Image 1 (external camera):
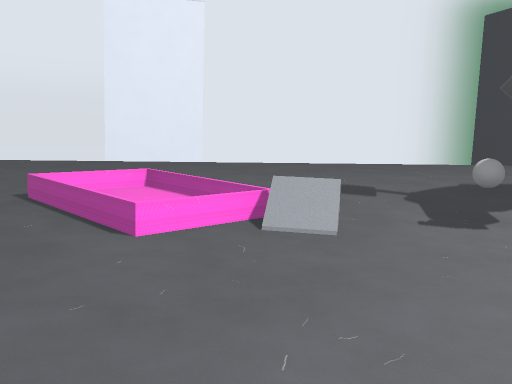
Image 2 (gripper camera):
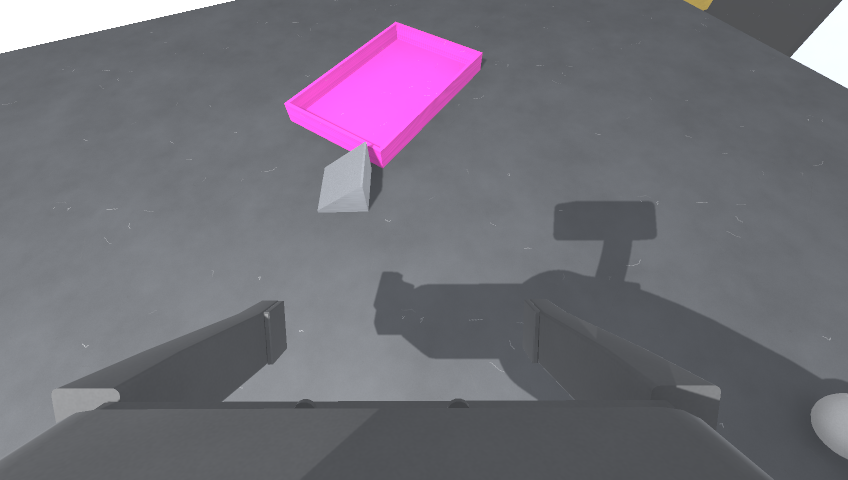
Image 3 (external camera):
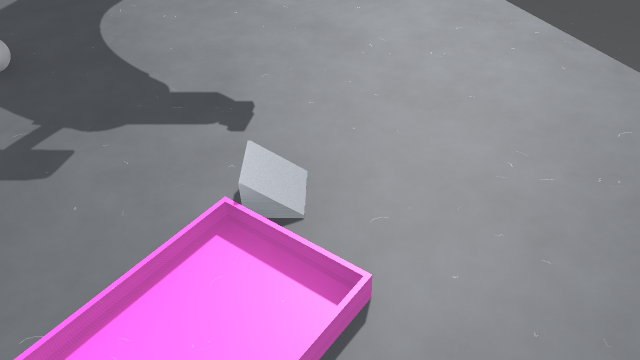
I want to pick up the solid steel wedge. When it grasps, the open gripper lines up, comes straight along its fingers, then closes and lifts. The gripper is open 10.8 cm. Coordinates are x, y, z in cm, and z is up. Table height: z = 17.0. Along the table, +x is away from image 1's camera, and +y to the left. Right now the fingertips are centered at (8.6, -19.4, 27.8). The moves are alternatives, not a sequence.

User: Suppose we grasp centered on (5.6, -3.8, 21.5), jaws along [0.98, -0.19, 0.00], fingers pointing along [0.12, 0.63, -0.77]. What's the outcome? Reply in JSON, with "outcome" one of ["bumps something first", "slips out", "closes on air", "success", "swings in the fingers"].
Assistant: {"outcome": "closes on air"}

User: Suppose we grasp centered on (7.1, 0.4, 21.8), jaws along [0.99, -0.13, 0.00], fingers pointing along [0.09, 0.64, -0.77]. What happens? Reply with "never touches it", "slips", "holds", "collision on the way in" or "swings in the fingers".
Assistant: never touches it

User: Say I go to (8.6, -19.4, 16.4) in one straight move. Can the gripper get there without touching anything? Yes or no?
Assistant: No
